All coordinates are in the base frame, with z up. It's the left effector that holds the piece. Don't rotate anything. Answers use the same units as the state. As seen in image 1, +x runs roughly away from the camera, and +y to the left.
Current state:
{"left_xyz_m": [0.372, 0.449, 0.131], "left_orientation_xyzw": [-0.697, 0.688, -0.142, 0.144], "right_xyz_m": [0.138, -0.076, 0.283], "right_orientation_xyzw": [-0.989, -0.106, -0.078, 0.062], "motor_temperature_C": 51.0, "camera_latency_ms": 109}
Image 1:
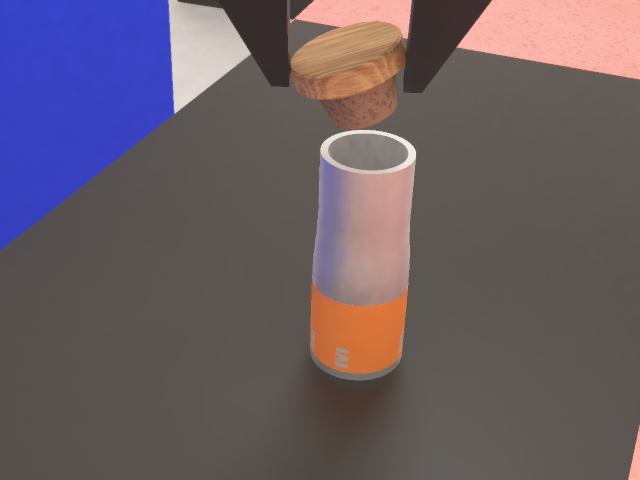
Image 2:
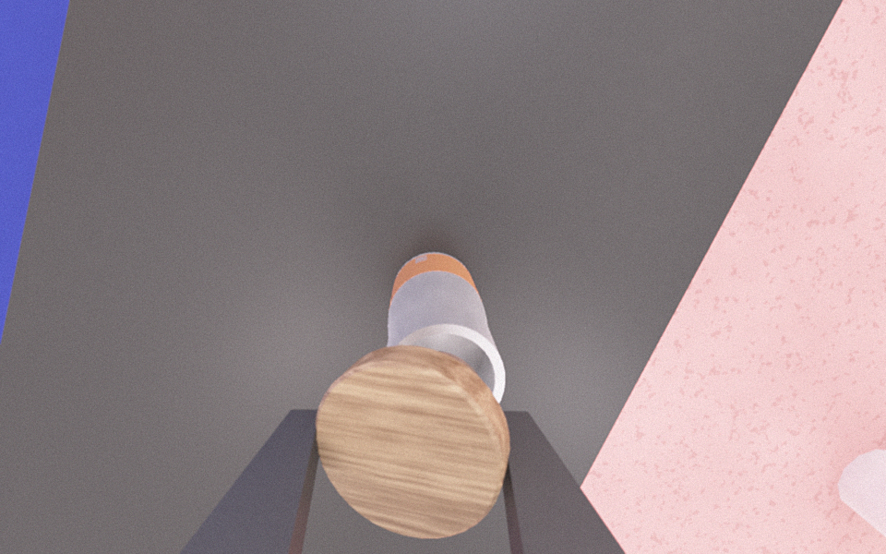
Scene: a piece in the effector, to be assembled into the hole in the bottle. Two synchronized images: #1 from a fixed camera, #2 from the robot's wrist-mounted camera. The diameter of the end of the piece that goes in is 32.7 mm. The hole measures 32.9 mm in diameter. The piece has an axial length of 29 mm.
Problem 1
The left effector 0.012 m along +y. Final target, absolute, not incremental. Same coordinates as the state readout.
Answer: [0.372, 0.461, 0.131]
